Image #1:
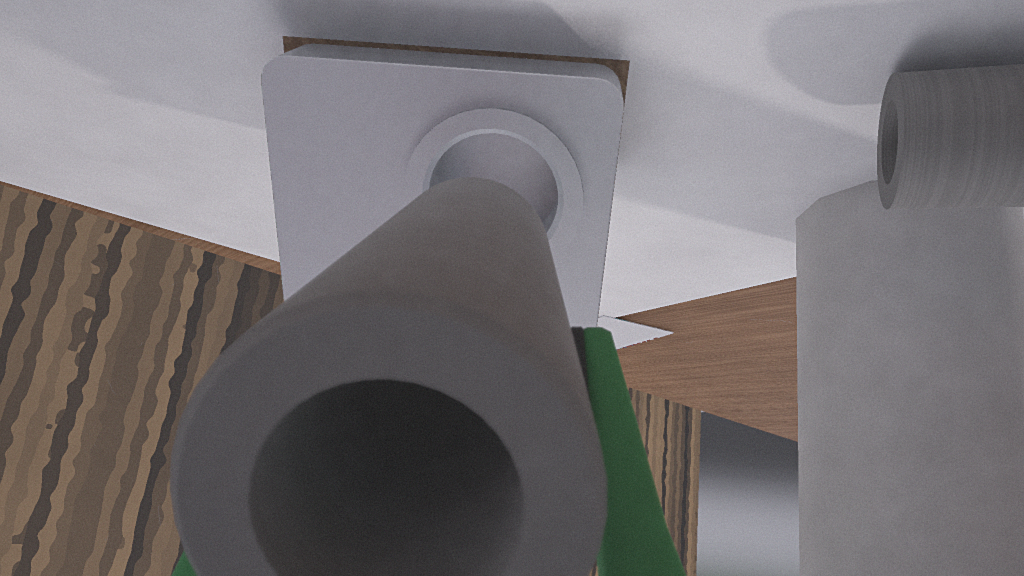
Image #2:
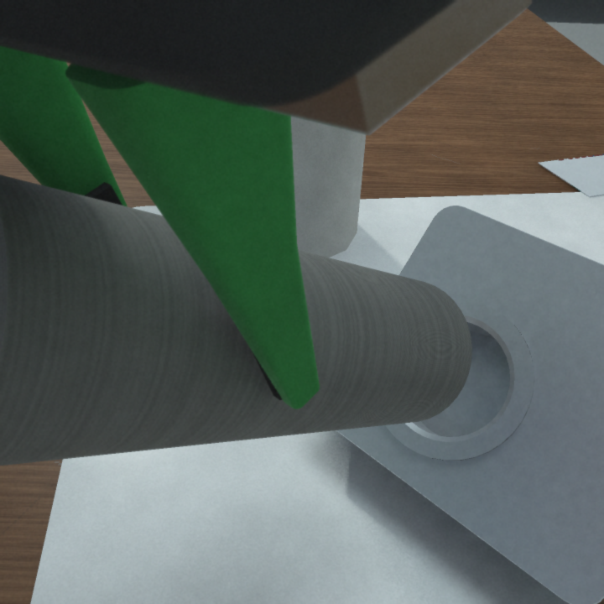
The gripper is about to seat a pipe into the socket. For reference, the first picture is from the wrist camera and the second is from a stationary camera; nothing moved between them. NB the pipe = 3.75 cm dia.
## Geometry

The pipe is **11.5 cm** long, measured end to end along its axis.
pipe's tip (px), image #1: (471, 256)
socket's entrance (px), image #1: (492, 199)
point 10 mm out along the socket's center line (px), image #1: (487, 211)
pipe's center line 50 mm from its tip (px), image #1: (453, 310)
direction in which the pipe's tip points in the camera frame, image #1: [0.01, -0.24, 0.97]
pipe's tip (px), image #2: (405, 350)
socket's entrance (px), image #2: (447, 376)
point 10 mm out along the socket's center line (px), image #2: (438, 370)
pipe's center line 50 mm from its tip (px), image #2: (279, 341)
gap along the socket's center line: 40.6 mm
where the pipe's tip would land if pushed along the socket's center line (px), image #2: (447, 376)
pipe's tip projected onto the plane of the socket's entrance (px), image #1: (492, 199)
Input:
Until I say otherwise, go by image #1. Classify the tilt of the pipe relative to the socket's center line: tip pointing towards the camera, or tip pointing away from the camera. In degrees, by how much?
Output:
away, 14.4 degrees
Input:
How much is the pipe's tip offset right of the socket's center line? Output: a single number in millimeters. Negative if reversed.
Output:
-0.1
